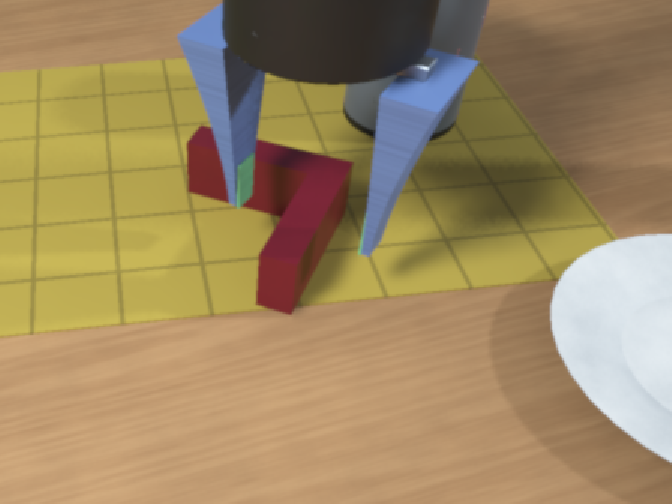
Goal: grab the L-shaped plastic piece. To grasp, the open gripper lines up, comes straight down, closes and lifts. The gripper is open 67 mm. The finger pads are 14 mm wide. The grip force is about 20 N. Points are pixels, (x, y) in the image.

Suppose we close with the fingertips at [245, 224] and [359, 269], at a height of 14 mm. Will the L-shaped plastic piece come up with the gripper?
Yes.
